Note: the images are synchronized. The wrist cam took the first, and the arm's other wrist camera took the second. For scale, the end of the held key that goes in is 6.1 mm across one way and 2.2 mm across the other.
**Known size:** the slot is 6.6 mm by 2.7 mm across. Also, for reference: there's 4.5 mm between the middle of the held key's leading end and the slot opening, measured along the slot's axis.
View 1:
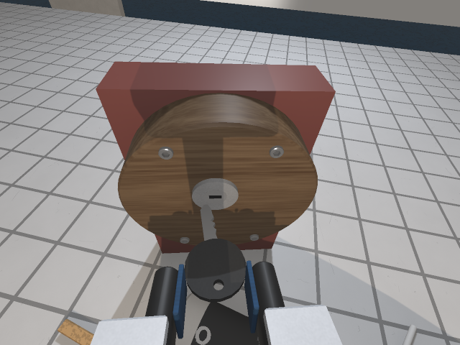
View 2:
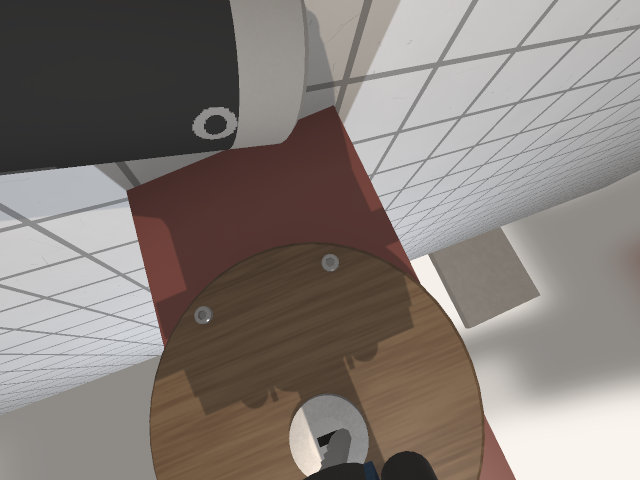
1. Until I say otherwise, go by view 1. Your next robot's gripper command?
Tilt the held key's rear end 7° left and 5° away from the camera, pivoting on its leading end. Shift the held key 5.0 mm right and 1.4 mm towards the camera. Then push it straight in.
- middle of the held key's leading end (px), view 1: (205, 205)
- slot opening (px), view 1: (215, 196)
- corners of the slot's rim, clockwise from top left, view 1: (208, 195), (221, 195), (221, 198), (209, 198)
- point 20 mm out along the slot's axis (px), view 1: (216, 231)
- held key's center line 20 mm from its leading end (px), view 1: (211, 240)
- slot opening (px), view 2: (328, 438)
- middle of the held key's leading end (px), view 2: (341, 432)
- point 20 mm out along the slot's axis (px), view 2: (322, 468)
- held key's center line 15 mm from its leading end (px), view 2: (333, 461)
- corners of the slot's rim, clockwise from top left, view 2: (316, 438), (336, 429), (340, 439), (319, 447)
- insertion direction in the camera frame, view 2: [0.10, 0.24, 0.96]
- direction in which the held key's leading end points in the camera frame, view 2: [0.19, 0.12, 0.97]
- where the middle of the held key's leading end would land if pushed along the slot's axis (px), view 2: (342, 427)
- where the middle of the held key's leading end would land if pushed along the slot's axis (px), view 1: (205, 198)
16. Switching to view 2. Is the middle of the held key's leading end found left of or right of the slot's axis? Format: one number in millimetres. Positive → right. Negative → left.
+3.5
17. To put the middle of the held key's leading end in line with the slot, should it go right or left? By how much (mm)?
3.5 mm left
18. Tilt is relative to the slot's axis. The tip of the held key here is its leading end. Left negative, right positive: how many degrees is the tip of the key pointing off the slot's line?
4°
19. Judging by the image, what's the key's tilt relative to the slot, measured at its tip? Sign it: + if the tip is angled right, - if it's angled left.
4°
